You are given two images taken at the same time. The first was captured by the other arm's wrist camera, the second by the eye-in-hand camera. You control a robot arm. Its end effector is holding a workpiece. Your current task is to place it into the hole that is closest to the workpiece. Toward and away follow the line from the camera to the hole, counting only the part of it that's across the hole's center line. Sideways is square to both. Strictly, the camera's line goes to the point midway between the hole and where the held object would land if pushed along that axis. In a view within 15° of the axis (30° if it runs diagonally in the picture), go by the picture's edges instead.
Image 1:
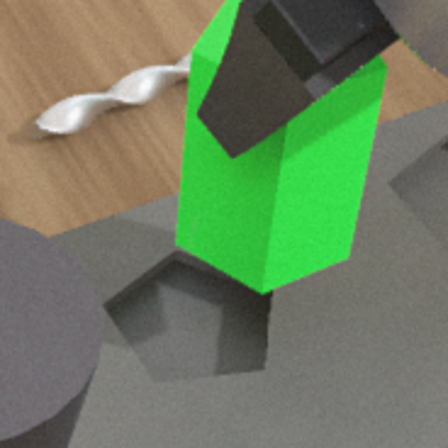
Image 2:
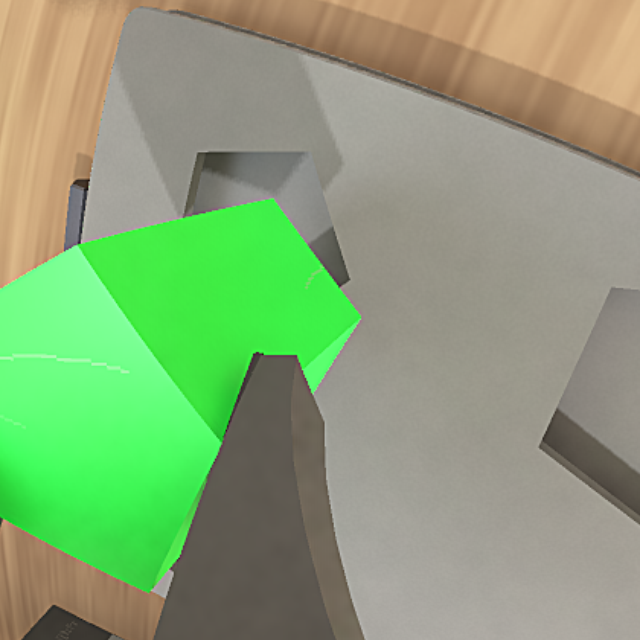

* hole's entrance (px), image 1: (194, 317)
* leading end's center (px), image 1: (262, 232)
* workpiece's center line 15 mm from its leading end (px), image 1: (269, 178)
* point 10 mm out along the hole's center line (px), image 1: (198, 289)
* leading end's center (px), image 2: (247, 316)
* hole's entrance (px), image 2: (254, 240)
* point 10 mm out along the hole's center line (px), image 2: (228, 252)
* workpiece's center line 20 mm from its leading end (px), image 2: (187, 352)
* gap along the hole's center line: 25 mm
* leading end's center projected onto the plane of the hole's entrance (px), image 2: (308, 276)
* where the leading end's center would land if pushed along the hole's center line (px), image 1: (248, 306)
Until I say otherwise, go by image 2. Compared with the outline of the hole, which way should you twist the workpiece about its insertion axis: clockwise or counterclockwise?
Twist it clockwise.
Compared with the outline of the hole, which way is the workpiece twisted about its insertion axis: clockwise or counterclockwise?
It's twisted counterclockwise.
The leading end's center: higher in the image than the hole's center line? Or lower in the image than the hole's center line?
lower
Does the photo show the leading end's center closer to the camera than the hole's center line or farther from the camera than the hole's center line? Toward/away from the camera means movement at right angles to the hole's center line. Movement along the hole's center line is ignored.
closer
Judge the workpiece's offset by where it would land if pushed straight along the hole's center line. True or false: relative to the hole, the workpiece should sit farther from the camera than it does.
True
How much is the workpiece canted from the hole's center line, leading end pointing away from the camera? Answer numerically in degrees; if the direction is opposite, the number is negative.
6
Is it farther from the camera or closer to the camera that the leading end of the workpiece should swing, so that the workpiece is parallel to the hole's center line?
closer
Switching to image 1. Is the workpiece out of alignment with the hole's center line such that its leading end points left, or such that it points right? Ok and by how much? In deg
1 degree right
